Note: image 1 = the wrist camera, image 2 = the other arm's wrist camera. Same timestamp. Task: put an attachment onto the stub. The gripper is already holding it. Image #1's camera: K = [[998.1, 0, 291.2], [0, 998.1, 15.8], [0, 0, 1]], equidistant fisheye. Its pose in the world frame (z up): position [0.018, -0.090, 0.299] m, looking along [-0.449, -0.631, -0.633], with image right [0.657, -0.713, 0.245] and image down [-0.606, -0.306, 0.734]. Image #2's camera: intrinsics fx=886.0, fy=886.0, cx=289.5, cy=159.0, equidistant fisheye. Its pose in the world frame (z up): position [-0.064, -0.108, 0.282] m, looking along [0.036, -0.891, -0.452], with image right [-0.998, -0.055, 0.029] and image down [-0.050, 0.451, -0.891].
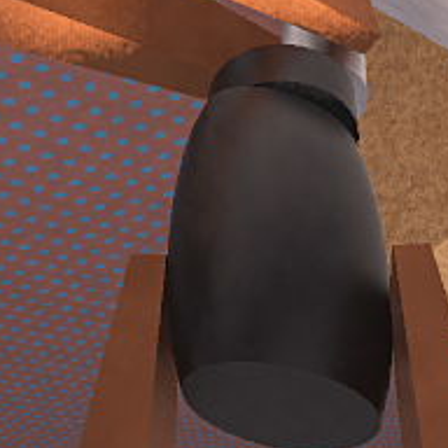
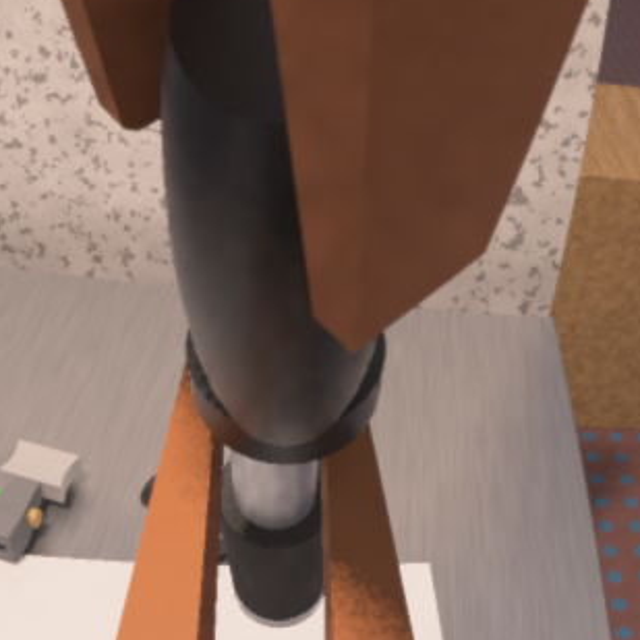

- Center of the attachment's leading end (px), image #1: (281, 101)
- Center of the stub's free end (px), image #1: (323, 98)
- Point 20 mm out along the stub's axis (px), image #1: (327, 187)
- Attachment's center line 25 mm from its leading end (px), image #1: (282, 219)
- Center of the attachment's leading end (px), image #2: (286, 381)
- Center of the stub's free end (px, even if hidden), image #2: (269, 349)
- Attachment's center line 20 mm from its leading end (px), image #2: (285, 285)
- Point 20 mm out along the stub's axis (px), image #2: (266, 256)
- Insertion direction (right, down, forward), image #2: [0.00, 0.69, 0.72]
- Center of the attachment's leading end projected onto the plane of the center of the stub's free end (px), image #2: (286, 395)
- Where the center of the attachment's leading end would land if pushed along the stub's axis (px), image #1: (281, 86)
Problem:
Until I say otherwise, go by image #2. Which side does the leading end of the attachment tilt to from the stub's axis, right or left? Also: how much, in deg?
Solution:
0°
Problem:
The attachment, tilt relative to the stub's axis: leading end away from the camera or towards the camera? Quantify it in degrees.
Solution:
Towards, 1°
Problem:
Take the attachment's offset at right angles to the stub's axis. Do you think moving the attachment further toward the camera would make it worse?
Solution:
Yes
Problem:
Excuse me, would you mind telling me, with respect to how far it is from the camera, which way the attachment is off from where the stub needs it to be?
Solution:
Too near the camera
